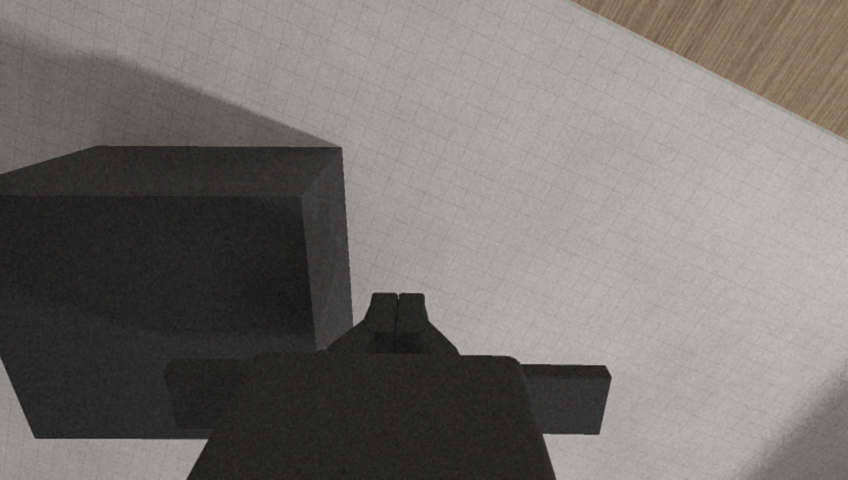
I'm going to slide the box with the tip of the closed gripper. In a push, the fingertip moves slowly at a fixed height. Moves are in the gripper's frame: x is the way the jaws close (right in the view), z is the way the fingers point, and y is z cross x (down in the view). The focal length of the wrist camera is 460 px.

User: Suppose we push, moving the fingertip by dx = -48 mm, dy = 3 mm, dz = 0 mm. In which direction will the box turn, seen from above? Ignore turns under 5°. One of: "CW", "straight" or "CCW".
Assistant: straight

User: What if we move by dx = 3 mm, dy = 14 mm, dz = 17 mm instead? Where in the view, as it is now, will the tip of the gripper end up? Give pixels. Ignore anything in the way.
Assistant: [408, 313]

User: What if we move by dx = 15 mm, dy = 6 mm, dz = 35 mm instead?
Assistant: [435, 279]
